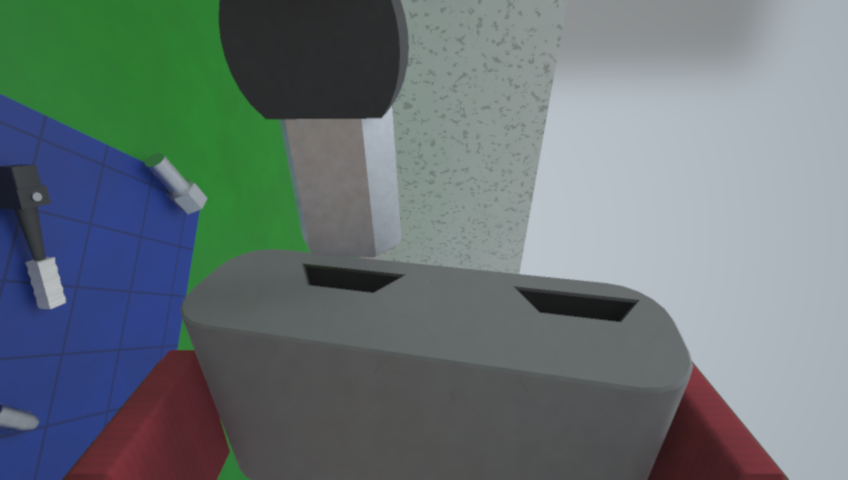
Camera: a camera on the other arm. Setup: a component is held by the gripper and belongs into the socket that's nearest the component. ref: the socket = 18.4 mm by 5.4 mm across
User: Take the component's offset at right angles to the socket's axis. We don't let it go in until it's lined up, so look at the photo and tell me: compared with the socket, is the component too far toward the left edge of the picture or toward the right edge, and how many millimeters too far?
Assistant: Toward the right edge, 0.8 mm
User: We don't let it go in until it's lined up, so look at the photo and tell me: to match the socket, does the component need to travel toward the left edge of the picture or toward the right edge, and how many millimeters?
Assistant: Toward the left edge, 0.8 mm
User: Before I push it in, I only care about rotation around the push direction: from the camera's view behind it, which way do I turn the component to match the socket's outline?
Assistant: Clockwise
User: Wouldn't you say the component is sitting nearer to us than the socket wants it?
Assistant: No
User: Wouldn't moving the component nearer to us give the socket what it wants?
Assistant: Yes
